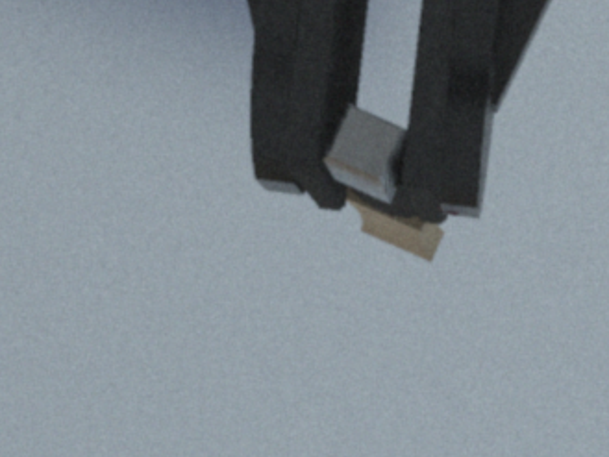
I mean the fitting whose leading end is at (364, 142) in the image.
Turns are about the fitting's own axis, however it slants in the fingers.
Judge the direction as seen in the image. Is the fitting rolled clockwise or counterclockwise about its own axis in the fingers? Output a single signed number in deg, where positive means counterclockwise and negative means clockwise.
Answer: -17
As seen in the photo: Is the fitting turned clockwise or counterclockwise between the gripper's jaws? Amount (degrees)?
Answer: clockwise, 17 deg
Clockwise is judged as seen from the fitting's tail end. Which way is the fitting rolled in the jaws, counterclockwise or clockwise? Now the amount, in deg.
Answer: counterclockwise, 17 deg
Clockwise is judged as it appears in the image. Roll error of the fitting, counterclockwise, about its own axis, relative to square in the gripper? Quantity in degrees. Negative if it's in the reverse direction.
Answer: -17
